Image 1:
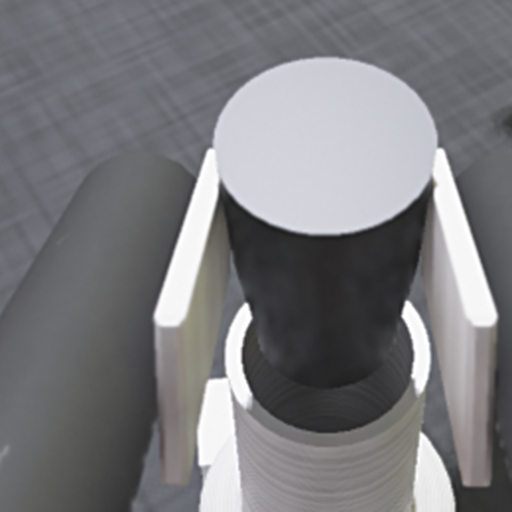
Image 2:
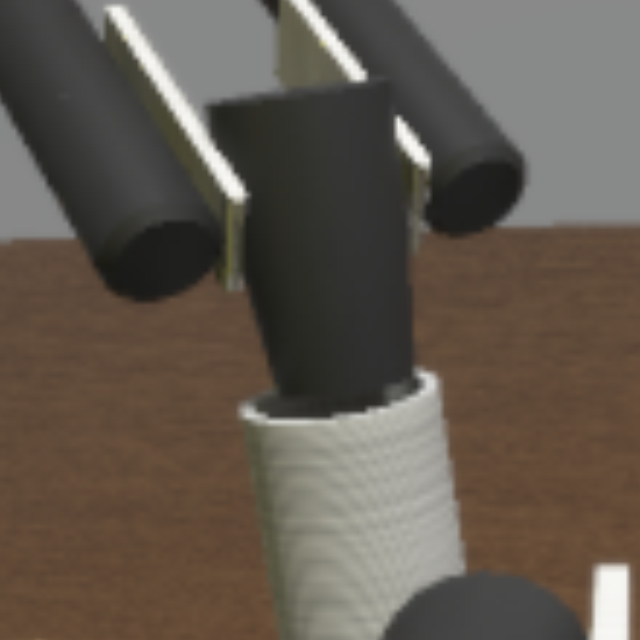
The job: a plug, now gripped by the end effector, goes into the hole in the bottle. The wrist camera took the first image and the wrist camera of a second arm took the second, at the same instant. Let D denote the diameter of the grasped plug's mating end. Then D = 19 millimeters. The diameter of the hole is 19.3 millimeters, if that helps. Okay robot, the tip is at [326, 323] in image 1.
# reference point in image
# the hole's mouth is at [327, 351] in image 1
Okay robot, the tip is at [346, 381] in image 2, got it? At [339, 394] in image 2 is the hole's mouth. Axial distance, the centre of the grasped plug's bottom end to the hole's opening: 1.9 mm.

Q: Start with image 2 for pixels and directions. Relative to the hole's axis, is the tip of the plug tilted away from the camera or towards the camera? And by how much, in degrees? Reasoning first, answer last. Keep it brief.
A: If it were straight, the plug would be seen about 76° from end-on
It's seen about 79° from end-on
Its rear end leans 79 - 76 = 3° away from the camera, so its tip points towards the camera
Answer: towards, 3 deg
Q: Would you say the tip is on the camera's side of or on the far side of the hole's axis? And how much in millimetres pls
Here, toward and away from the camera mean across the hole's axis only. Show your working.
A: Image 2: tip at [346, 381], hole at [339, 394]
Image 1: tip at [326, 323], hole at [327, 351]
Let g be the gap along the axis, d the offset away from image 2's camera, and s the offset to the right in image 2
s ≈ 1.0 mm
In image 2 it looks 1.3 mm out along the axis: 0.97 g + 0.24 d = 1.3
In image 1 it looks 3.0 mm out along the axis: 0.52 g - 0.8 d + 0.31 s = 3.0
Solving: g = 1.9 mm, d = -2.1 mm
Answer: camera's side, 2.1 mm
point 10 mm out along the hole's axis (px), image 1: [327, 300]
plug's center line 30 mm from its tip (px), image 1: [325, 155]
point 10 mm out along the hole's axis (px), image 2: [326, 308]
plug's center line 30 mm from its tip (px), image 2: [301, 112]
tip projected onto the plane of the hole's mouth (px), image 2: [349, 398]
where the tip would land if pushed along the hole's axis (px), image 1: [326, 332]
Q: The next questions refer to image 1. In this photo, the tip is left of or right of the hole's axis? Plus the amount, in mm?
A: left, 0.1 mm
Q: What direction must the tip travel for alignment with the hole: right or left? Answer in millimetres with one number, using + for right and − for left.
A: 0.1
